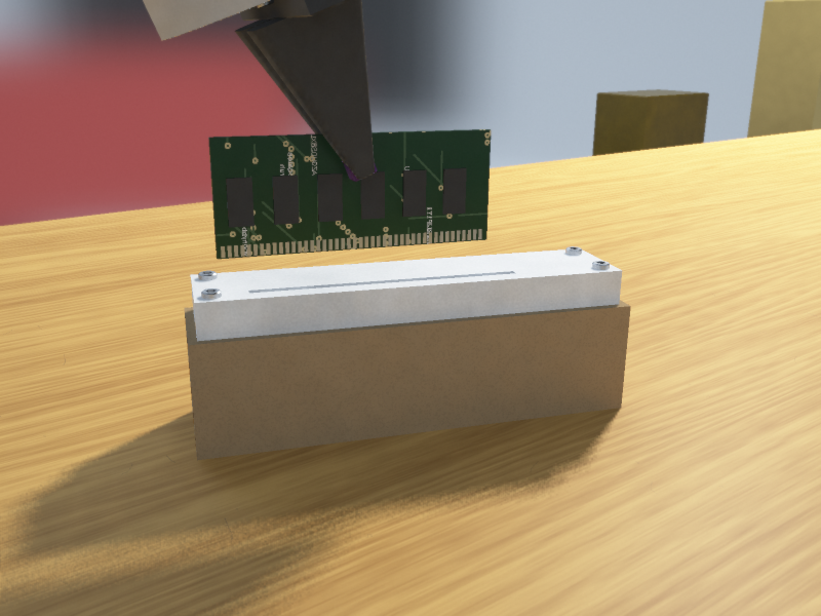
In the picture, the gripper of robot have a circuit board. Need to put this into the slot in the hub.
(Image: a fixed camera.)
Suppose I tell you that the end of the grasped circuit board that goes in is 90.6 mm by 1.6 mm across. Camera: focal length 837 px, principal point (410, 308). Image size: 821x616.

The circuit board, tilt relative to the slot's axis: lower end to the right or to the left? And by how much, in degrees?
0°
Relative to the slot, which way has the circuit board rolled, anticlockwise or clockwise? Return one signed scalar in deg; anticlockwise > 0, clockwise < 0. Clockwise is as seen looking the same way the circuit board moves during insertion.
3
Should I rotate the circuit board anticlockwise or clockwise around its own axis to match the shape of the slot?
Clockwise
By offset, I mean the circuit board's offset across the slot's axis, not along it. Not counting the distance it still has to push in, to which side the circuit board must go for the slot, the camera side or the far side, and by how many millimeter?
To the far side, 4 mm.
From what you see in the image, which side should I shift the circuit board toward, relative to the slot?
The right
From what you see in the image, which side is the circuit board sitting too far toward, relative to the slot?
The left
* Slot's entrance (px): (387, 281)
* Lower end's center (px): (358, 248)
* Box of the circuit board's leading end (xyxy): [223, 239, 480, 258]
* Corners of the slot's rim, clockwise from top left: (251, 290), (510, 271), (513, 273), (252, 292)
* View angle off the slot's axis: 74°
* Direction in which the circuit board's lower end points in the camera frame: [-0.01, 0.95, 0.31]
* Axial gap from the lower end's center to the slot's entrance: 0.013 m
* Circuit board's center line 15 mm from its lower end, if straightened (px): (357, 203)
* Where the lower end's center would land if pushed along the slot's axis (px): (358, 285)
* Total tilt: 0°
